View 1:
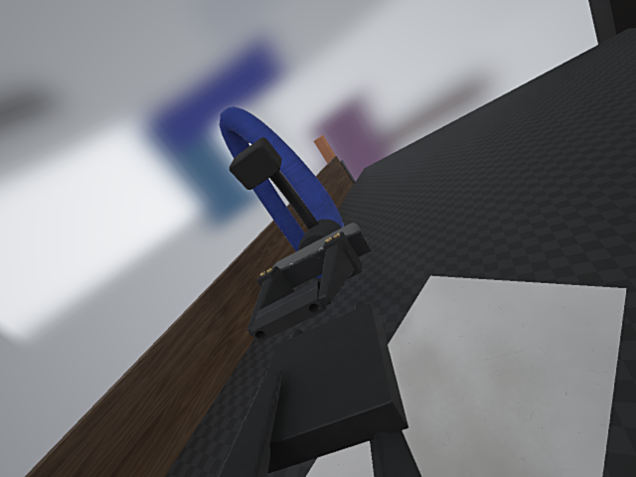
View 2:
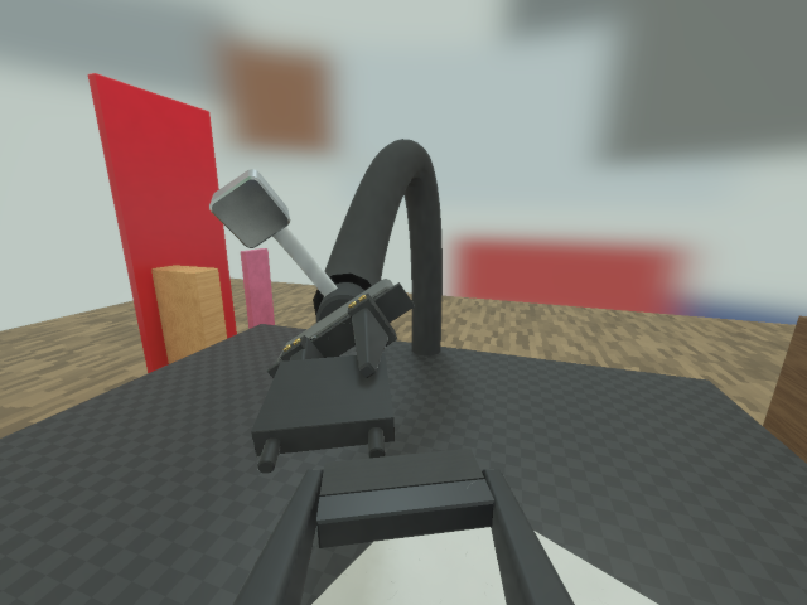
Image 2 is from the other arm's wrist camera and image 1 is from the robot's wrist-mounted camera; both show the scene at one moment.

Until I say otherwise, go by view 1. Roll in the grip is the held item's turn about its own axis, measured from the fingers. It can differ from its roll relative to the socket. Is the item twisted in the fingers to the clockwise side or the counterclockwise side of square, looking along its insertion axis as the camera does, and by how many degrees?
the counterclockwise side, 30 degrees

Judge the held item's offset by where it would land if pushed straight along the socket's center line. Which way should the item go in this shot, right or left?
It should go left.

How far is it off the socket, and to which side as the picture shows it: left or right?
25.8 mm to the right

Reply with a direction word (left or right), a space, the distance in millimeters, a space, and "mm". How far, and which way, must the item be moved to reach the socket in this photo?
left 25.8 mm

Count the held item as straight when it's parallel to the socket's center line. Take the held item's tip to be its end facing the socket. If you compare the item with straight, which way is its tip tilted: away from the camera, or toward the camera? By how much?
Away from the camera, 4 degrees

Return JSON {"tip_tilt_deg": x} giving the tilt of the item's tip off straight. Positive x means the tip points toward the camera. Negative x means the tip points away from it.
{"tip_tilt_deg": -4}

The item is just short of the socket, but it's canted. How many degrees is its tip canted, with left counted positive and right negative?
-3°

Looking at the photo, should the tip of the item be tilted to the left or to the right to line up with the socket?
To the left.

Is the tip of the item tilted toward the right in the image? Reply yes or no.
yes

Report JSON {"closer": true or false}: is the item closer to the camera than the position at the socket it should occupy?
{"closer": true}

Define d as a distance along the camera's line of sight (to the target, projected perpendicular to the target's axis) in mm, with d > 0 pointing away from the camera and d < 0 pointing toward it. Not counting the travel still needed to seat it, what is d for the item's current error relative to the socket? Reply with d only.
-14.6

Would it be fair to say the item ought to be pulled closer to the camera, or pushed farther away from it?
pushed
